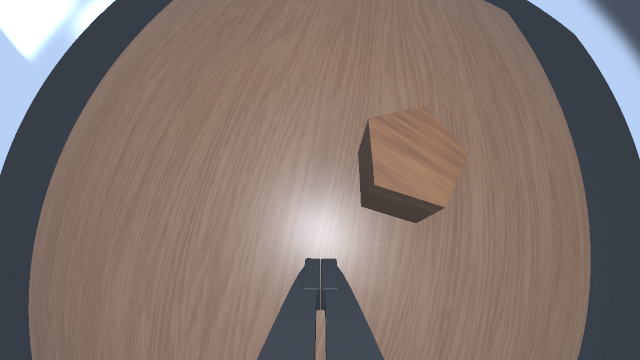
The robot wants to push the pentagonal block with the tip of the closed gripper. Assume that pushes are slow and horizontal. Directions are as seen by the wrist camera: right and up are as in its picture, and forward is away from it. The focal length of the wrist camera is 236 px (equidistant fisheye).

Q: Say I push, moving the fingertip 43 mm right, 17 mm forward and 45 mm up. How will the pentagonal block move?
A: It slides along with almost no turn.
